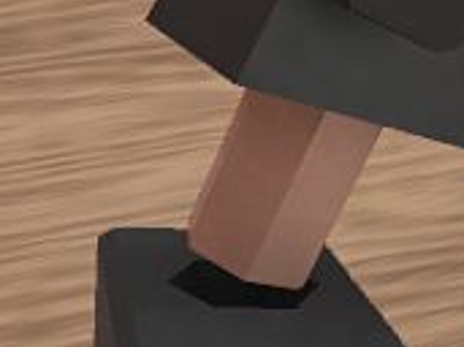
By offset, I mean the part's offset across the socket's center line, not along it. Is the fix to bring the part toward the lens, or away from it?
Toward the lens, 1.9 mm.
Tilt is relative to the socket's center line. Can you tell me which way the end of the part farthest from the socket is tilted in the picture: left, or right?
Right
